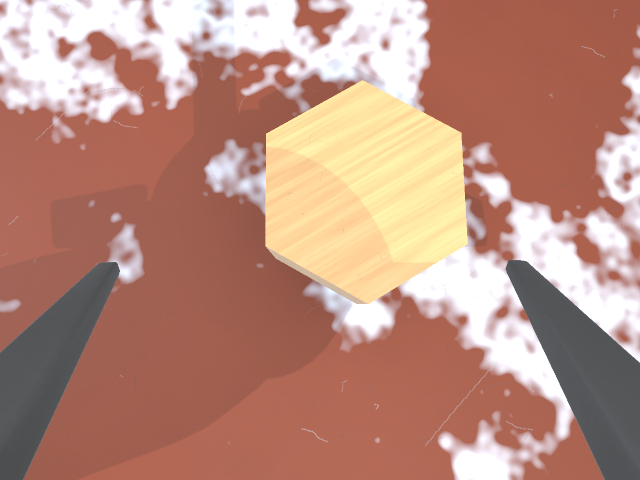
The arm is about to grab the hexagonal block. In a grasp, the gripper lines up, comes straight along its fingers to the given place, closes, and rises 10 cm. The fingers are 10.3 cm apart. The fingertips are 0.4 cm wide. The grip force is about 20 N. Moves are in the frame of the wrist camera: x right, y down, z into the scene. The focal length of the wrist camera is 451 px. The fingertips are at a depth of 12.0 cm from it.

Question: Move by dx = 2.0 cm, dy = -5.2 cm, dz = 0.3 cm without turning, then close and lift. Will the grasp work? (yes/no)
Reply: no
